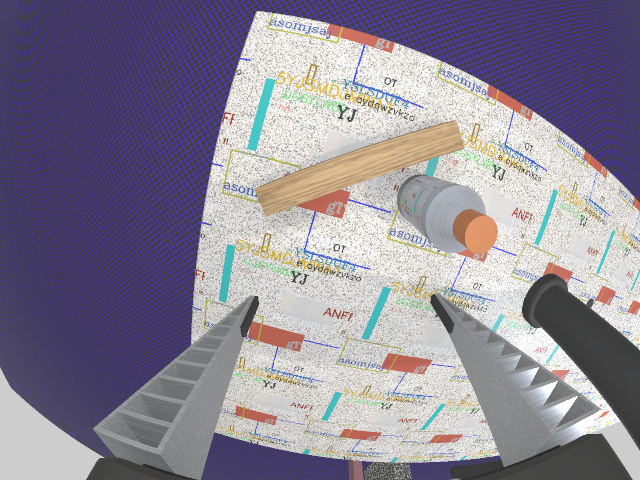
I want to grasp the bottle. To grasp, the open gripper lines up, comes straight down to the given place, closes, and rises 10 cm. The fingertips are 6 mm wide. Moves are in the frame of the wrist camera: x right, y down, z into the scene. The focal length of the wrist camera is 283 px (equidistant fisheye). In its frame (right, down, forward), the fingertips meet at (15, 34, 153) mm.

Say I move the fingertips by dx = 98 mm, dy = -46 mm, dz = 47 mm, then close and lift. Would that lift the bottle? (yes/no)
yes

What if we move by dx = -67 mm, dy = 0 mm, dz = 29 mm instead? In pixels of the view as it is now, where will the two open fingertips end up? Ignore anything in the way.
(178, 287) and (314, 291)

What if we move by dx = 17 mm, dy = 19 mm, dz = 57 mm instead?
(296, 309) and (422, 307)
